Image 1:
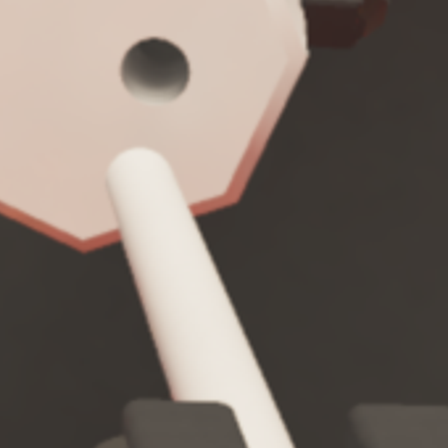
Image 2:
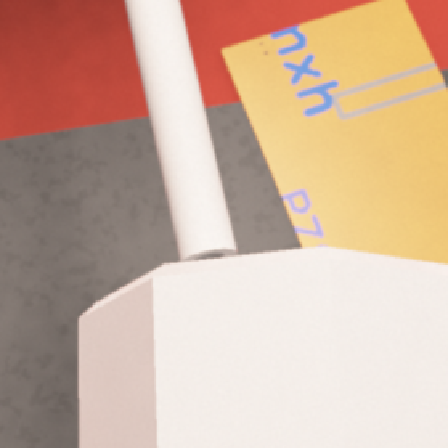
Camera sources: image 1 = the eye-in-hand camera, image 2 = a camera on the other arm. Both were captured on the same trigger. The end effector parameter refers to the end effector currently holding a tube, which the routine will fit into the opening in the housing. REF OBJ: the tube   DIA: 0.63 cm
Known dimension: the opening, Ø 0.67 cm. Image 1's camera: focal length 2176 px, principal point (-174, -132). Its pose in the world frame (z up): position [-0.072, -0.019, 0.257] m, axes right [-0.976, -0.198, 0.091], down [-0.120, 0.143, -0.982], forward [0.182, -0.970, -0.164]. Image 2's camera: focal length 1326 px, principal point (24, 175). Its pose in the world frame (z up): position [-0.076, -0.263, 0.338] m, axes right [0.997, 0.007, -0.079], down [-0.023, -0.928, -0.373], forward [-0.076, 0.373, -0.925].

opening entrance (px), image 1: (155, 71)
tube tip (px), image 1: (139, 181)
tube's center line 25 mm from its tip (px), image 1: (172, 268)
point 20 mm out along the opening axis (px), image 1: (143, 121)
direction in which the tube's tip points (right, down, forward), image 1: [0.03, -0.14, 0.99]
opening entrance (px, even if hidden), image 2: (216, 308)
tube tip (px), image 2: (208, 258)
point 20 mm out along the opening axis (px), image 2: (207, 128)
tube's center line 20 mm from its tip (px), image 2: (173, 96)
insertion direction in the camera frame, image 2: [-0.01, 0.93, -0.36]
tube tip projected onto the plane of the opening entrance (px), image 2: (212, 330)
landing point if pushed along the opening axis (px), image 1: (144, 159)
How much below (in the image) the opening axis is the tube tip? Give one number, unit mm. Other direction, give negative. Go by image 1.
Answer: 8.7
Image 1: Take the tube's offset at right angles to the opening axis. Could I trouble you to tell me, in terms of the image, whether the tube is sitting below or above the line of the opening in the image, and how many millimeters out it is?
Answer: Below, 8.7 mm
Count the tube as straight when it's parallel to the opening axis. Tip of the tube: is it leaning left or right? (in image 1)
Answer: Left.
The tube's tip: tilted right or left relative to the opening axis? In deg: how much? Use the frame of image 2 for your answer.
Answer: 9.3° right
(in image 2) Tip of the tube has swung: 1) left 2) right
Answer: 2
